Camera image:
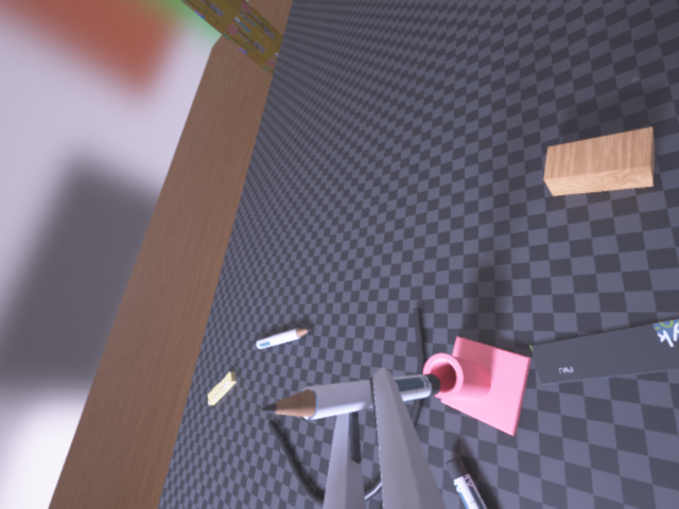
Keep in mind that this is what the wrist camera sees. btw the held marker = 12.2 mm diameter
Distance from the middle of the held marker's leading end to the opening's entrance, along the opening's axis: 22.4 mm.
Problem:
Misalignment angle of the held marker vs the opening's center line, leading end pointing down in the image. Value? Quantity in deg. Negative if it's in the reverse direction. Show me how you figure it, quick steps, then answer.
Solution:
Leading end at [432, 384]
50 mm back along its center line: [378, 392]
If it were straight, that would be at [382, 378]
The difference has a component of 14.9 px down in the image
At about 2.17 px/mm, that's 14.9 / 2.17 = 6.9 mm
Its tail end leans asin(6.9 / 50) = 8° that way, so its leading end points up in the image
Answer: -8
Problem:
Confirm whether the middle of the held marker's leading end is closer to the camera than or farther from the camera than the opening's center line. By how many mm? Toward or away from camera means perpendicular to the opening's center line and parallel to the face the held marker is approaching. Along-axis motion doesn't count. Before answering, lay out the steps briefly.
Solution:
Leading end at [432, 384], opening at [442, 375]
Gap along the axis ≈ 22.4 mm
Pushed straight in, it lands at [450, 386]
Its miss has a component of 8.2 px closer to the camera
Scale that way ≈ 1.46 px/mm
Offset = 8.2 / 1.46 = 5.6 mm
Answer: 5.6 mm closer
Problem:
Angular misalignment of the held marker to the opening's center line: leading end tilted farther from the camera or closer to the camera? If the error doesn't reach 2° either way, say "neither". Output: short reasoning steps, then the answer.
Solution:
If it were straight, the held marker would be seen about 29° from end-on
It's seen about 32° from end-on
Its tail end leans 32 - 29 = 3° farther from the camera, so its leading end points closer to the camera
Answer: closer
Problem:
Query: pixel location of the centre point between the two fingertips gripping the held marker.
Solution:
[363, 388]
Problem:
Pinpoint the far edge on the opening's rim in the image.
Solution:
[429, 373]
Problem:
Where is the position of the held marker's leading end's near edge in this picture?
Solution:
[440, 385]
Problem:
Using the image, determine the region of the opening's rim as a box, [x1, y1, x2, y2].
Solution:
[429, 360, 456, 391]
